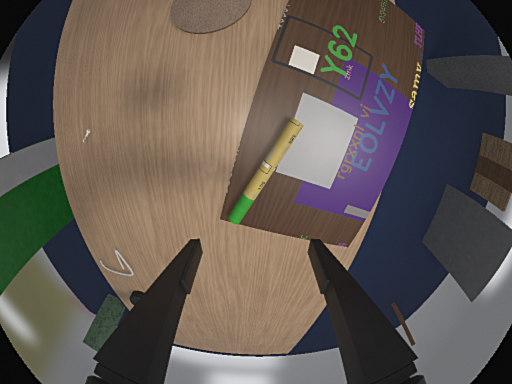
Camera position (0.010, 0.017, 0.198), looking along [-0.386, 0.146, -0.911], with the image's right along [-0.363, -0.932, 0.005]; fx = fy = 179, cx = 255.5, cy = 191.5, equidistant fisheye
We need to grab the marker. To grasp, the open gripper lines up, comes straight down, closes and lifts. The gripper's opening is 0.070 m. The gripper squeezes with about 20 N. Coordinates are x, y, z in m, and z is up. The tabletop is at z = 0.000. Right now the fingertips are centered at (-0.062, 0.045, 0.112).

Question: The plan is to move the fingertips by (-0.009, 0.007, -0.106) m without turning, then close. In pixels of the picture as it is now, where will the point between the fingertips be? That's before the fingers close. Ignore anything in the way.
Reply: (252, 192)

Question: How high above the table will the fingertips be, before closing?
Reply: 0.006 m

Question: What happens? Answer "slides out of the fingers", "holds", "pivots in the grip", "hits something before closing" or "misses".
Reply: holds
